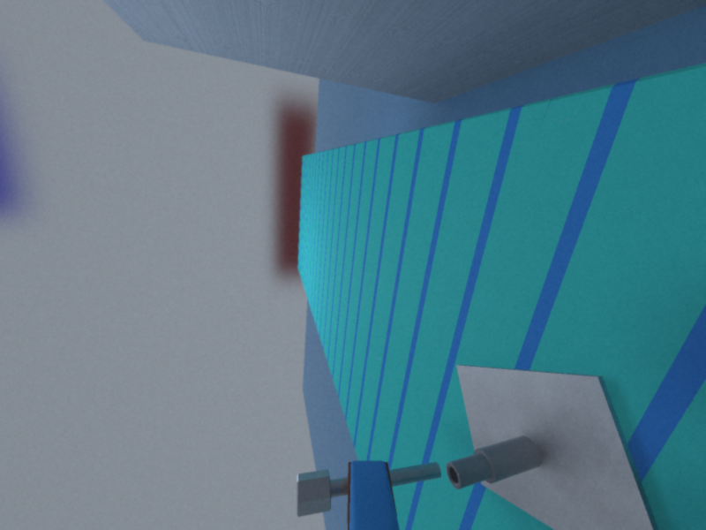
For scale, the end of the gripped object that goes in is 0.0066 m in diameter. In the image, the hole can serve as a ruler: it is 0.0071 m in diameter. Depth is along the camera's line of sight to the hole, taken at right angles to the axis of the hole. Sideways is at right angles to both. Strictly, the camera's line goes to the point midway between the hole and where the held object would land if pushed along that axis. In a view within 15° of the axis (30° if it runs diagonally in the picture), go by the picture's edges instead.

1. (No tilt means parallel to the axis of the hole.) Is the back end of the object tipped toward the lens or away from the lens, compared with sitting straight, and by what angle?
Away from the lens, 5°
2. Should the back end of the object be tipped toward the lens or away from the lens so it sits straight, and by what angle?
Toward the lens, 5°
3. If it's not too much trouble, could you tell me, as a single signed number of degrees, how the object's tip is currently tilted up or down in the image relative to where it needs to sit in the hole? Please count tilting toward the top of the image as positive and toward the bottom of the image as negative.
-5°
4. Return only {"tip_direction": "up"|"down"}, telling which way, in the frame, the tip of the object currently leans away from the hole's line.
{"tip_direction": "down"}
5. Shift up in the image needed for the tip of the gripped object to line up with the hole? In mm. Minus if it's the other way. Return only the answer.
-4.0
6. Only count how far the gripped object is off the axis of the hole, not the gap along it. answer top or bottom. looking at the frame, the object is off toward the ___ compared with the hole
top
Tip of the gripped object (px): (437, 469)
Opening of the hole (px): (452, 475)
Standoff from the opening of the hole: 8.6 mm
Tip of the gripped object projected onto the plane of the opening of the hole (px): (451, 465)
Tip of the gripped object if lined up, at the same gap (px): (439, 479)
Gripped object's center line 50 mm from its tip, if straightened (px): (348, 497)
